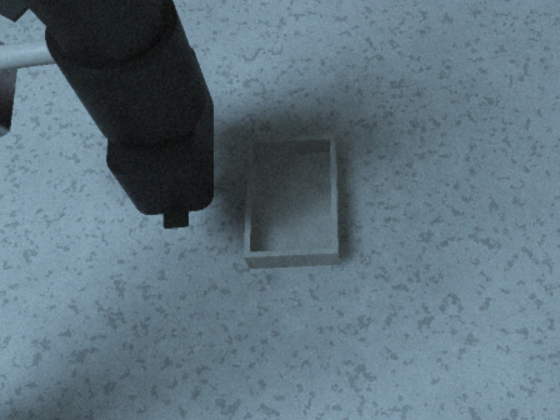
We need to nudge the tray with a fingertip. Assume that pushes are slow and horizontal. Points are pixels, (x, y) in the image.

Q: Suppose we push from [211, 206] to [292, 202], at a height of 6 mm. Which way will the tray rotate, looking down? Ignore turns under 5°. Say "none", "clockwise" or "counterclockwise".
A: none
